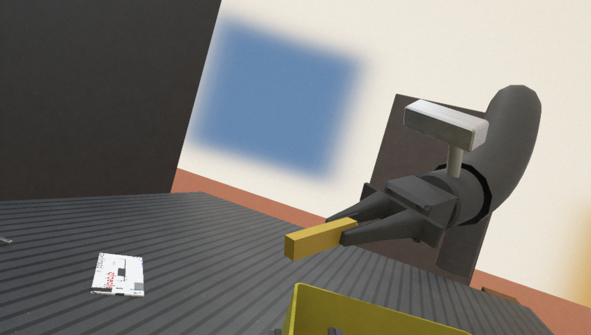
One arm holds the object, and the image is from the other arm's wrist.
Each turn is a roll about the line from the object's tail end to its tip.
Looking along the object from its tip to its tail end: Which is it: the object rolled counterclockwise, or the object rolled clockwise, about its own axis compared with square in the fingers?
counterclockwise
